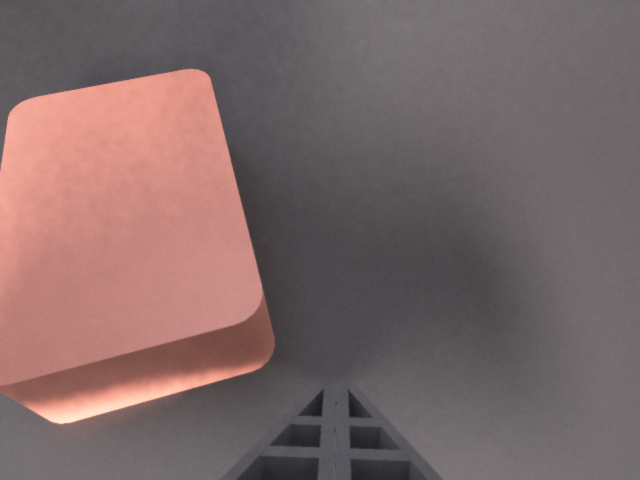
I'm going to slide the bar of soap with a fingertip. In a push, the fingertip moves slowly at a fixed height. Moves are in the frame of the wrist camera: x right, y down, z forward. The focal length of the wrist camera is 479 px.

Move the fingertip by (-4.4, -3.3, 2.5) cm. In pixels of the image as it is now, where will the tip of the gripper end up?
(163, 246)

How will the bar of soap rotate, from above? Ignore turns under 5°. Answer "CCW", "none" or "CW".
none
